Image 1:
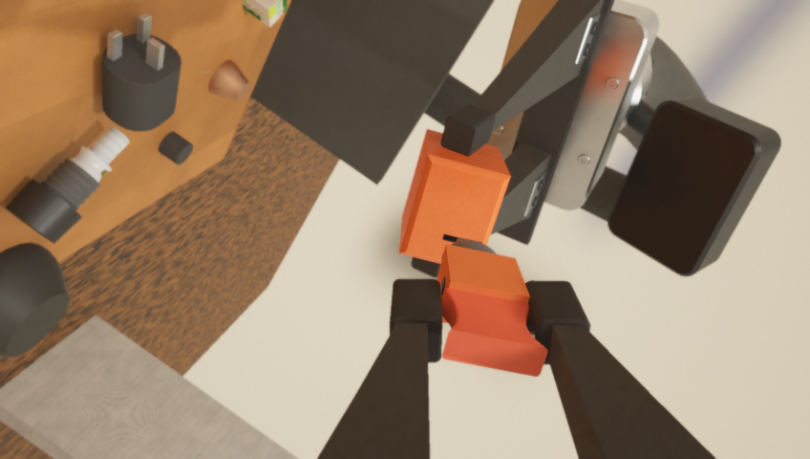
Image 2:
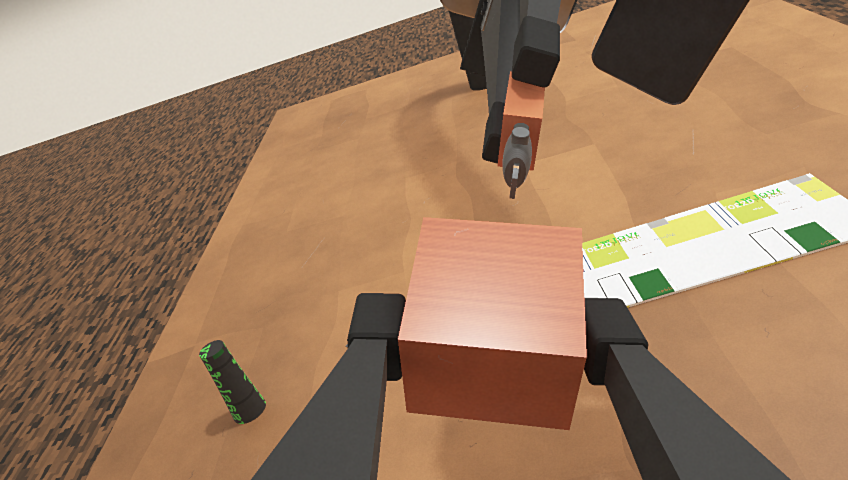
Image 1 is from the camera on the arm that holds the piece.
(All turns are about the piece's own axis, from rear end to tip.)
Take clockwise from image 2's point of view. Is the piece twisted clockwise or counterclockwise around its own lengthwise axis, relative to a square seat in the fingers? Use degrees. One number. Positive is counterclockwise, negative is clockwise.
12
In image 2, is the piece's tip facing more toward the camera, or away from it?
Toward
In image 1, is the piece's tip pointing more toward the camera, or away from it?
Away
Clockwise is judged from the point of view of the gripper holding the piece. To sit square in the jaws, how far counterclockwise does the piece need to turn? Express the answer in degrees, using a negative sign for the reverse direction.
12
